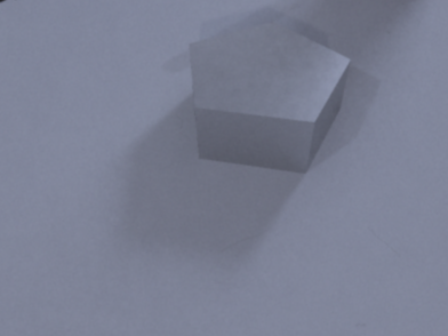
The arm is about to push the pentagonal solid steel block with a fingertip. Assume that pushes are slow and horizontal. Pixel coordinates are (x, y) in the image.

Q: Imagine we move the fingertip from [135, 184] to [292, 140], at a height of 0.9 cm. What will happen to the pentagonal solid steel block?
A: It slides, and turns counterclockwise by about 25° (seen from above).
